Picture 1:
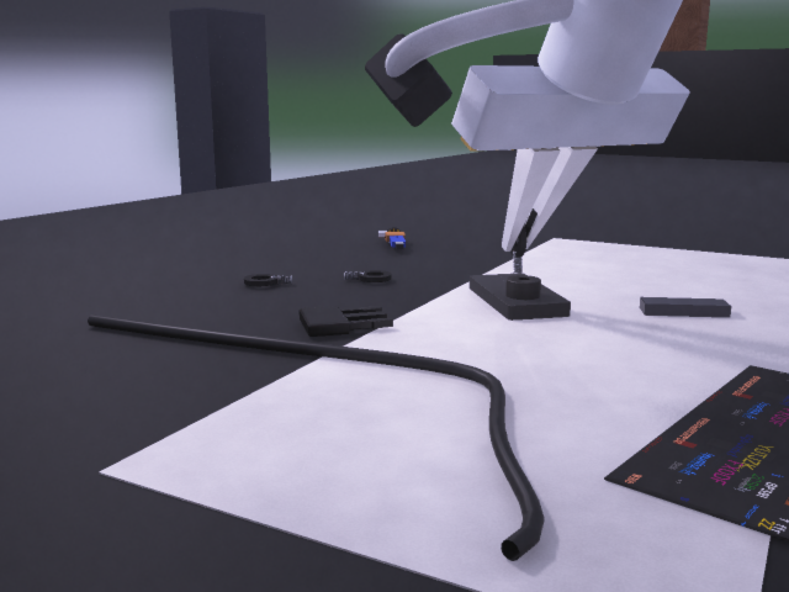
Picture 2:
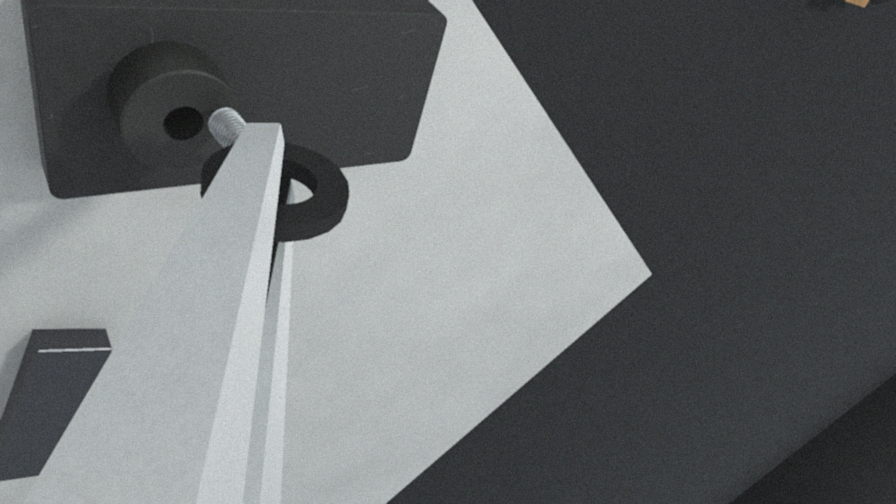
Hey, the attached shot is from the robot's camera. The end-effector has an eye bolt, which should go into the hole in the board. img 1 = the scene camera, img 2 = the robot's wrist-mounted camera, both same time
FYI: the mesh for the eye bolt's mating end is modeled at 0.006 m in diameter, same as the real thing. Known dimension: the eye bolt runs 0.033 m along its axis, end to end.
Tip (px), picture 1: (517, 272)
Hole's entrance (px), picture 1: (523, 278)
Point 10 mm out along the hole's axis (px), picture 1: (524, 262)
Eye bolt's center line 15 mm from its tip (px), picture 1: (517, 248)
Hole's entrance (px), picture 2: (183, 123)
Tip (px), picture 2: (223, 121)
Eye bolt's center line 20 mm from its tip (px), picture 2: (272, 184)
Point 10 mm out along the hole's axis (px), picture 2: (200, 156)
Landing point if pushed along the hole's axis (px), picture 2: (219, 113)
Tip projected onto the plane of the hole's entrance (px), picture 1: (517, 276)
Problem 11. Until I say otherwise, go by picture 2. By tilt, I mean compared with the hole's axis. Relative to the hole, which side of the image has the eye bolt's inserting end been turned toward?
Left
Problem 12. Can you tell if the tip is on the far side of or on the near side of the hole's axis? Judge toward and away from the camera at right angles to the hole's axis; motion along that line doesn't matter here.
Far side
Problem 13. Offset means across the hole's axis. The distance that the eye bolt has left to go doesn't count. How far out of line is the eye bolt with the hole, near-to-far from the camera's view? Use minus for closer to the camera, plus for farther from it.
+1.3 mm
